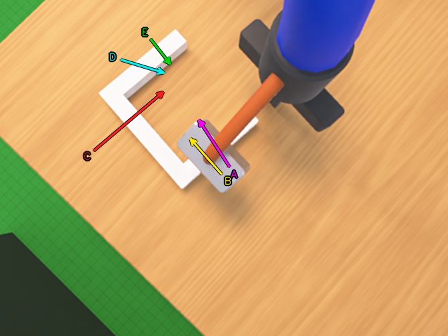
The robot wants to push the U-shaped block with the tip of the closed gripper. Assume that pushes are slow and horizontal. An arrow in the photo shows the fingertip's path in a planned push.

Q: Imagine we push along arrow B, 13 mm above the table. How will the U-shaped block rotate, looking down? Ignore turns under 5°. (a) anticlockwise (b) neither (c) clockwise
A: b
